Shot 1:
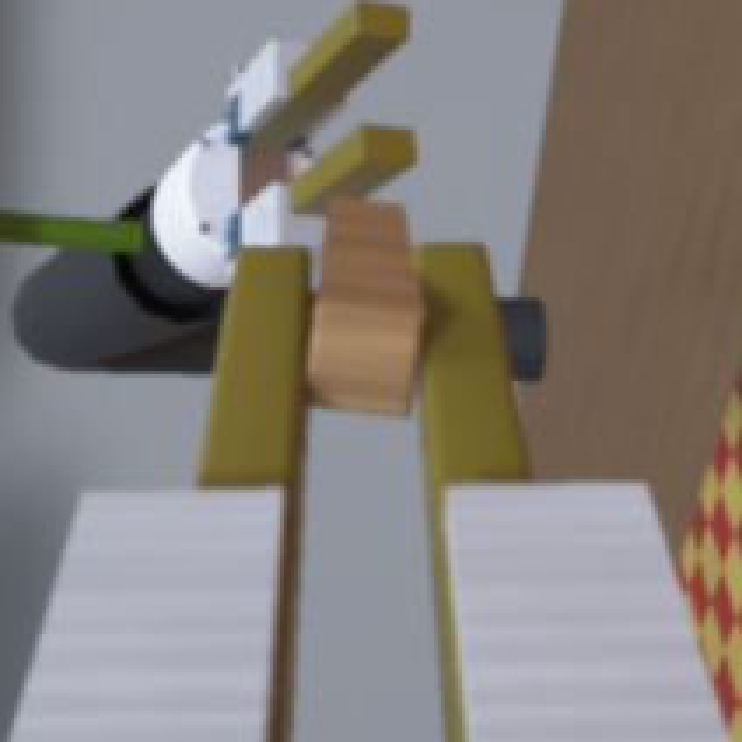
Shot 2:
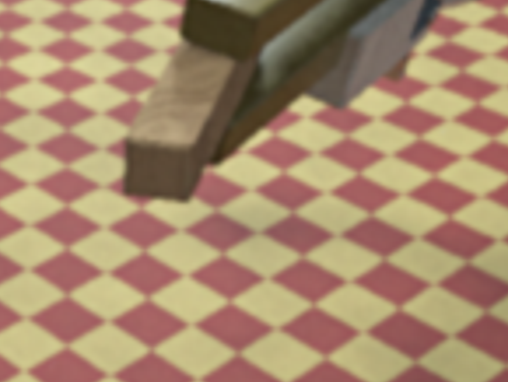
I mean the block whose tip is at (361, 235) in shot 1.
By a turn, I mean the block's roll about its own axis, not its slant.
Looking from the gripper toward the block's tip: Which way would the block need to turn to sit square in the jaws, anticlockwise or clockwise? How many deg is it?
anticlockwise, 7.9 degrees

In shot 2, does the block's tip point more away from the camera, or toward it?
toward
